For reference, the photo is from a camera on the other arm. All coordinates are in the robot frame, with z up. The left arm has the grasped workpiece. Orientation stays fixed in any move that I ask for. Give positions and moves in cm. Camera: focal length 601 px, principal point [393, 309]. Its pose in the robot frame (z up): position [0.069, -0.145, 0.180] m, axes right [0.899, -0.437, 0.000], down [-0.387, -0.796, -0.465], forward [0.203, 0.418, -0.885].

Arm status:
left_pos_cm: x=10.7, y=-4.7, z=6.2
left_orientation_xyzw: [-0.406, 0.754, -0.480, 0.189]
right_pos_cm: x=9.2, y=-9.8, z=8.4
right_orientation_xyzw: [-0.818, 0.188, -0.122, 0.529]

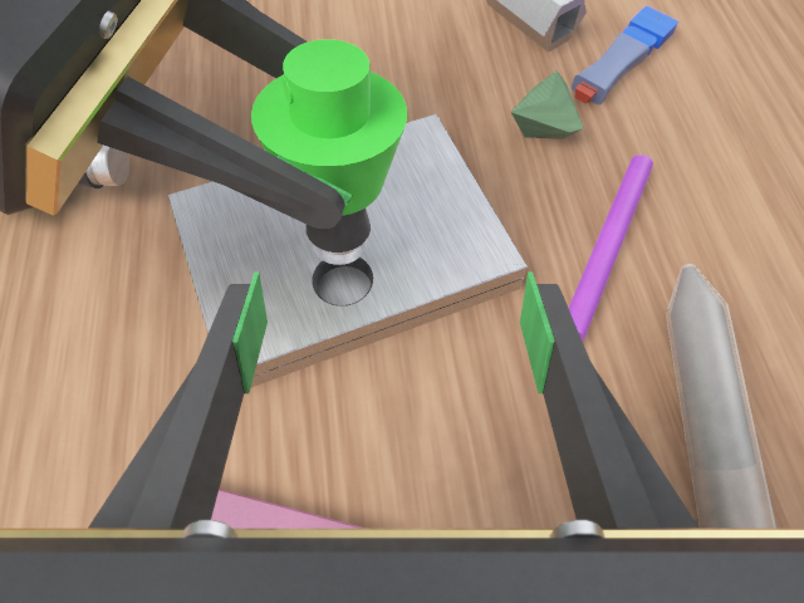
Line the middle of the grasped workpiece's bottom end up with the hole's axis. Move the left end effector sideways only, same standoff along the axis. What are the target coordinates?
x=10.5, y=-5.1, z=6.2
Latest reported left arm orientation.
[-0.406, 0.754, -0.480, 0.189]
